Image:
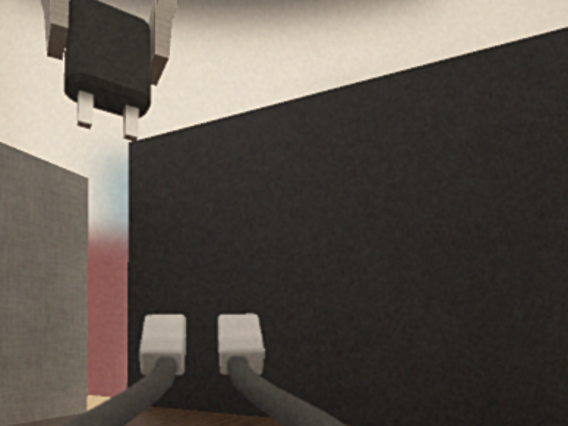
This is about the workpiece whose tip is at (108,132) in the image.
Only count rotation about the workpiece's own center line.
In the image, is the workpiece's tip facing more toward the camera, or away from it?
toward

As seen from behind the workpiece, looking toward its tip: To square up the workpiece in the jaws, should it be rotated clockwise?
yes

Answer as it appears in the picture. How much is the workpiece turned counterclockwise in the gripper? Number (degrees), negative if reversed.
-4
